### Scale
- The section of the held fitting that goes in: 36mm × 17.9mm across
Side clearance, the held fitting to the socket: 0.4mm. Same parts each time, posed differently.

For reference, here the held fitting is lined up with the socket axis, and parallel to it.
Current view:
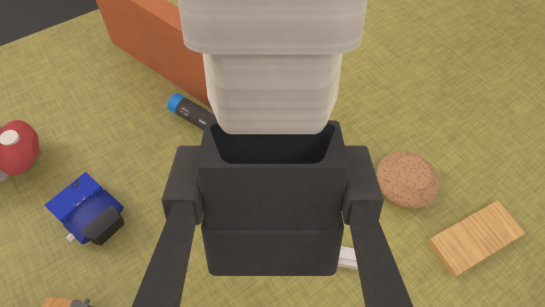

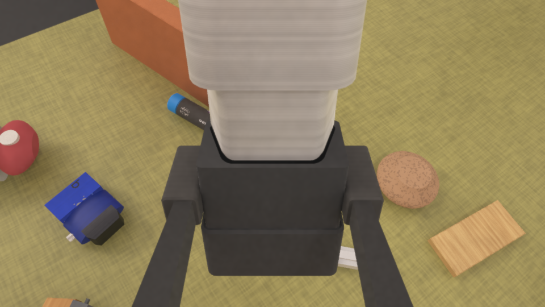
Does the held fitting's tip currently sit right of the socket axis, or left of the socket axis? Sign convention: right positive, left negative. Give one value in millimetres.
0.0
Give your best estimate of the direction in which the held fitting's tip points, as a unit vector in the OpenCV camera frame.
[0.00, 0.78, 0.62]
